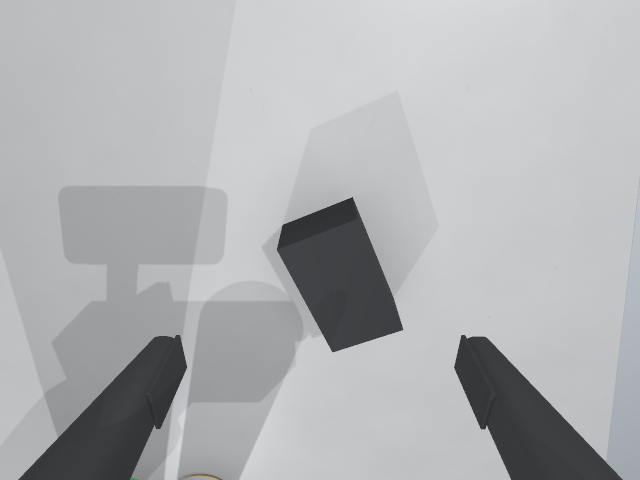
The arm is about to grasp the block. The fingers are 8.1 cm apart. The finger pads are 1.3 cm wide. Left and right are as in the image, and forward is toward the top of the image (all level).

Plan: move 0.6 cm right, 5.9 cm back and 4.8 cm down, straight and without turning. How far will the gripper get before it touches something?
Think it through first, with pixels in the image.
Path of the gripper's tip: (320, 351) to (333, 371)
Height above the table: 11.6 cm to 6.8 cm
Nothing is in the way.
Answer: All the way
